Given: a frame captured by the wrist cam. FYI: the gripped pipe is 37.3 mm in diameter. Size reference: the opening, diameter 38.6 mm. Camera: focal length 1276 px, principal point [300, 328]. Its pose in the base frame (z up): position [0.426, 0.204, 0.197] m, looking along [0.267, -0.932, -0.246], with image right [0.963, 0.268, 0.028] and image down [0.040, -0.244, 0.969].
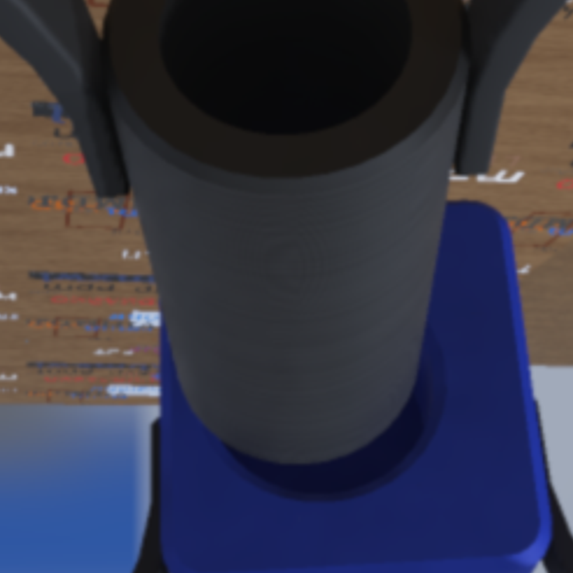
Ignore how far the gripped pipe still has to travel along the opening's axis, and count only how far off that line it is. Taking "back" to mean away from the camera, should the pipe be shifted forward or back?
back

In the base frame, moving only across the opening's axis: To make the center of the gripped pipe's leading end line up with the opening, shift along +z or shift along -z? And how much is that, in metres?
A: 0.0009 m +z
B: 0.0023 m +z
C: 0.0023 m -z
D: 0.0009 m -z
C

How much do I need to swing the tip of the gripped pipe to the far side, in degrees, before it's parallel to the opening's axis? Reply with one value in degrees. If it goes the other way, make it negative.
1.6

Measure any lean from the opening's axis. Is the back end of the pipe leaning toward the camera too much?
No
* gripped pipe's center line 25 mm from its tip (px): [294, 271]
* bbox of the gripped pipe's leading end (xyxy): [176, 243, 418, 463]
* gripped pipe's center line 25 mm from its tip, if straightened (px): [292, 276]

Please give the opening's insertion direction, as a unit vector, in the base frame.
[0.28, -0.94, 0.17]

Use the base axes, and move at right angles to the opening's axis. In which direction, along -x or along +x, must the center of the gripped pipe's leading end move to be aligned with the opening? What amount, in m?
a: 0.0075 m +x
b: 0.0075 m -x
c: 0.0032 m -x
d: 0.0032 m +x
d

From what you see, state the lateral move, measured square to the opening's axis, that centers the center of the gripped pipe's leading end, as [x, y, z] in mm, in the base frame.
[3.2, 0.6, -2.3]
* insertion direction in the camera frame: [0.02, 0.41, 0.91]
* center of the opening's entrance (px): [319, 379]

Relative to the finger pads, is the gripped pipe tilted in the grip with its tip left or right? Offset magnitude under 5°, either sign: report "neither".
neither
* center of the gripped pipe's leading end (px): [297, 348]
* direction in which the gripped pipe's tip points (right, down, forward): [0.01, 0.43, 0.90]
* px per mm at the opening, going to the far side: 5.5
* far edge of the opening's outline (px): [314, 276]
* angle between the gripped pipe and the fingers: 1.8°

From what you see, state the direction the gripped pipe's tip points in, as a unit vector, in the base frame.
[0.27, -0.94, 0.20]
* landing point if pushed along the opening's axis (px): [300, 393]

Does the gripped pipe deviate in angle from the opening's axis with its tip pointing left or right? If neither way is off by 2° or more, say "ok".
ok

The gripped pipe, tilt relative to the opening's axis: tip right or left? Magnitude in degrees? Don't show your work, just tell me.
0.7° left
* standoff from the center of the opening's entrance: 0.0189 m
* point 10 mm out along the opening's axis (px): [318, 356]
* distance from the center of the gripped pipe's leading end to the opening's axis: 0.0040 m
